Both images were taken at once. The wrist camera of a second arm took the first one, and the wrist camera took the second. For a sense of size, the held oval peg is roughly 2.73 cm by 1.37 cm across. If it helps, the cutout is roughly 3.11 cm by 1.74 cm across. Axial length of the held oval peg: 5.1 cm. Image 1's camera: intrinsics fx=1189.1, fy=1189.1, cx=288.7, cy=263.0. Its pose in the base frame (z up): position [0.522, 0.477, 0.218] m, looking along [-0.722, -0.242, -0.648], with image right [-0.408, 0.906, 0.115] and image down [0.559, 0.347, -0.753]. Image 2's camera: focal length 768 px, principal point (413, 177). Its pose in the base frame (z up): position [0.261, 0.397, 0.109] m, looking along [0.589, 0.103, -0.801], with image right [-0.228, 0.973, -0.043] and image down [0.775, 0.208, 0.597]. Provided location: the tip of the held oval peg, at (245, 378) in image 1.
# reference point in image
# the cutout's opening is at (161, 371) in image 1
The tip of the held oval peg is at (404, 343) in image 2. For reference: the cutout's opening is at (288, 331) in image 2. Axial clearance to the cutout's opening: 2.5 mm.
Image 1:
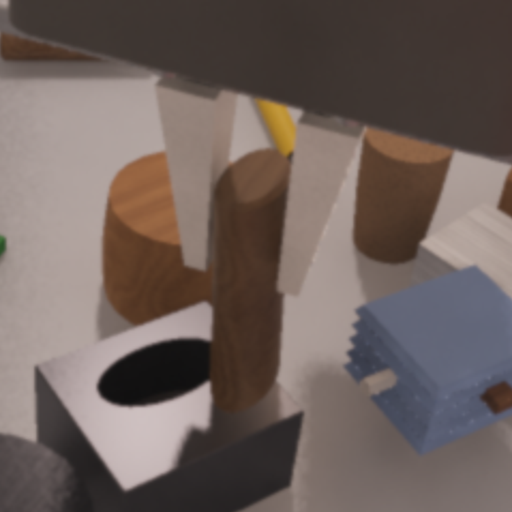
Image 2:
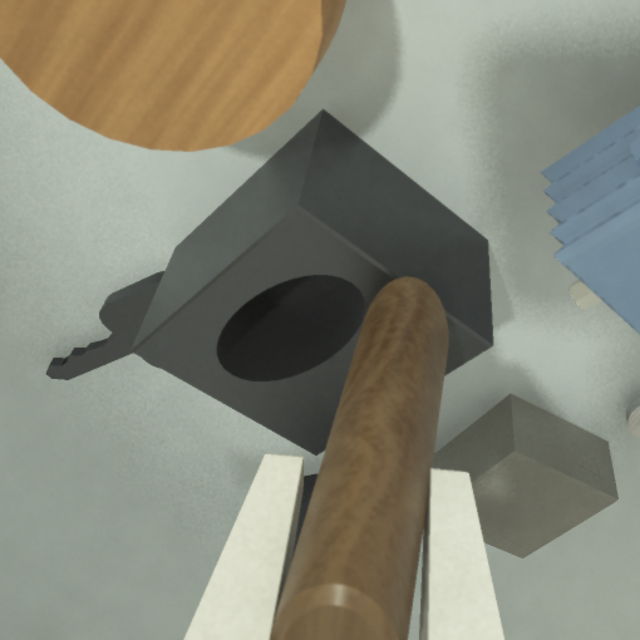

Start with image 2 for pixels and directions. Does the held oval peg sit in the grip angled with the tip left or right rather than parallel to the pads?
right

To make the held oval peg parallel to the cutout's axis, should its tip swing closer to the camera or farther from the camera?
closer

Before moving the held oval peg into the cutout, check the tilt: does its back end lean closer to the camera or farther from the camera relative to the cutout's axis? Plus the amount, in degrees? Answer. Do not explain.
closer, 8°
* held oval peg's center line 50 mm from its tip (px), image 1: (254, 176)
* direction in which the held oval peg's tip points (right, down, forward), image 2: [0.13, -0.47, 0.87]
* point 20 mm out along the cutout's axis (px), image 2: (263, 440)

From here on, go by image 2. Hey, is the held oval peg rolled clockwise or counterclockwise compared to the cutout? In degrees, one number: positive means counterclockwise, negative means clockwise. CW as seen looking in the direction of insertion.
39

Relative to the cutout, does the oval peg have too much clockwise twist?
No.
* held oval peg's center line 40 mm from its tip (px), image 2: (352, 582)

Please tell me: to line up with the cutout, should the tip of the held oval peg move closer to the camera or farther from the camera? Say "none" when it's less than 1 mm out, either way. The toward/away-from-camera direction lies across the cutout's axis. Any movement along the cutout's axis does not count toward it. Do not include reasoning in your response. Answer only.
farther
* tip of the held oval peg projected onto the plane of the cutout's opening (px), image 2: (405, 331)

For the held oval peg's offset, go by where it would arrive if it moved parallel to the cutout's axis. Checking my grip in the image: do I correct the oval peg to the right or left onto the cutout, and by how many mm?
Left, 18.3 mm
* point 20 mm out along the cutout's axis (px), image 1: (166, 305)
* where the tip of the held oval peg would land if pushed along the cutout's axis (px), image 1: (244, 386)
